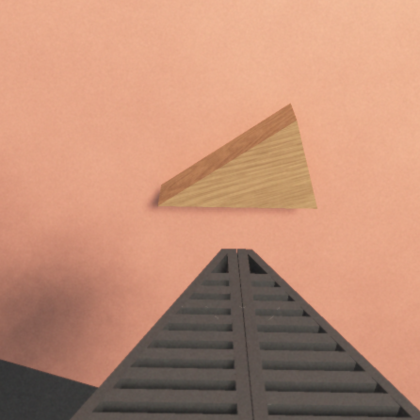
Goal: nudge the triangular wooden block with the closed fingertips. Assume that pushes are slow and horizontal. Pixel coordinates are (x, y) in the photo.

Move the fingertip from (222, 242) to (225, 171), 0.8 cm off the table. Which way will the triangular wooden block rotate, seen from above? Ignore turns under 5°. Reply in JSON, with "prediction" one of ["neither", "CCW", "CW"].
{"prediction": "CW"}
